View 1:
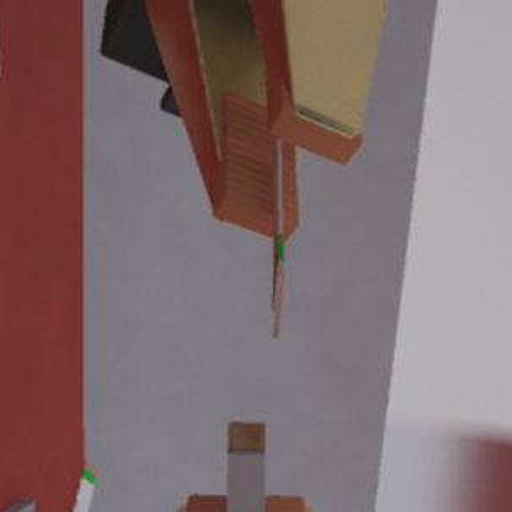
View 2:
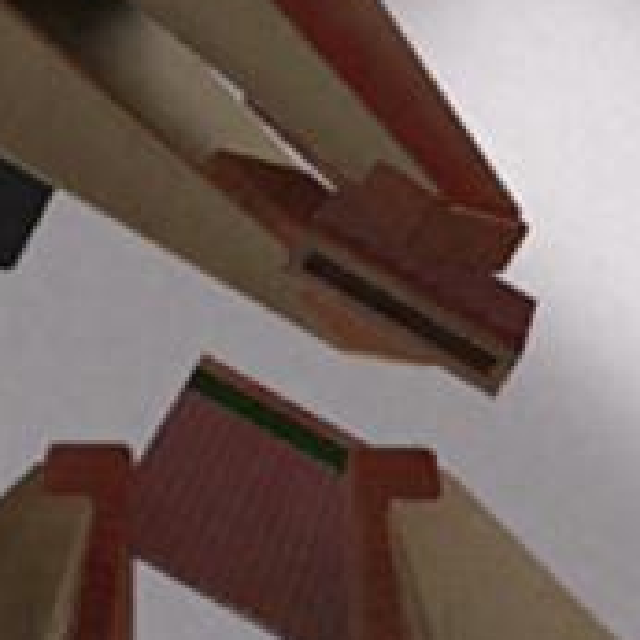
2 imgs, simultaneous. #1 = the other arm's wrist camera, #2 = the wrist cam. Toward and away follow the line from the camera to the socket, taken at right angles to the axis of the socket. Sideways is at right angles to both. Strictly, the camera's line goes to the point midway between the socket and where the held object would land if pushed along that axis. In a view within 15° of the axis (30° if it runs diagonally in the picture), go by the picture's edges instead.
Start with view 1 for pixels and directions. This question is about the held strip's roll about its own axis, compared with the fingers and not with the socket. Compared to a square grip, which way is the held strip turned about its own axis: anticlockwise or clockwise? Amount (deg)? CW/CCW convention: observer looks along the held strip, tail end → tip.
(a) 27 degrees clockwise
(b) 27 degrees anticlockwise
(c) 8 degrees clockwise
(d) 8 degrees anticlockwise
a
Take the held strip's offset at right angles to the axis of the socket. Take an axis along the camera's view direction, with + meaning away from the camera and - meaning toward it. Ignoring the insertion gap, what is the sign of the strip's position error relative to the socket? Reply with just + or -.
-
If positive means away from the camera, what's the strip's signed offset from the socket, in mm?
-3.7 mm
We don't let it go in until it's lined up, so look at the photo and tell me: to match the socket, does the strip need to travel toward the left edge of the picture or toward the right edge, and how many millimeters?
Toward the left edge, 6.0 mm
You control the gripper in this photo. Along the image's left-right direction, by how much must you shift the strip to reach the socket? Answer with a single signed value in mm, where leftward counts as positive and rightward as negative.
+6.0 mm
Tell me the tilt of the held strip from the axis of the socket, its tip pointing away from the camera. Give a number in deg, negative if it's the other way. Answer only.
-3
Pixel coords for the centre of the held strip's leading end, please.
(278, 310)
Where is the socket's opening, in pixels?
(246, 447)
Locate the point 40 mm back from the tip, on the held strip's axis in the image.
(276, 145)
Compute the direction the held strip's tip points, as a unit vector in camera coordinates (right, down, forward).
[-0.01, 0.90, -0.43]
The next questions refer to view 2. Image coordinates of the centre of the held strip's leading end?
(299, 411)
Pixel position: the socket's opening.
(399, 312)
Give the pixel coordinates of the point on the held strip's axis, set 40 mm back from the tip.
(232, 576)
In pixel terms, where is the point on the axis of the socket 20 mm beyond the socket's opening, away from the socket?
(372, 363)
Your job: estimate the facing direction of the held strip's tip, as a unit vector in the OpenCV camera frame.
[0.19, -0.23, 0.95]
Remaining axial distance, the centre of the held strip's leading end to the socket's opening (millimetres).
26.5 mm
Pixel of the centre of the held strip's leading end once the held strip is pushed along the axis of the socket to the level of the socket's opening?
(343, 339)
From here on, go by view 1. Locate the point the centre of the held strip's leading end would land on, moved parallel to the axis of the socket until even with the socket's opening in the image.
(279, 440)
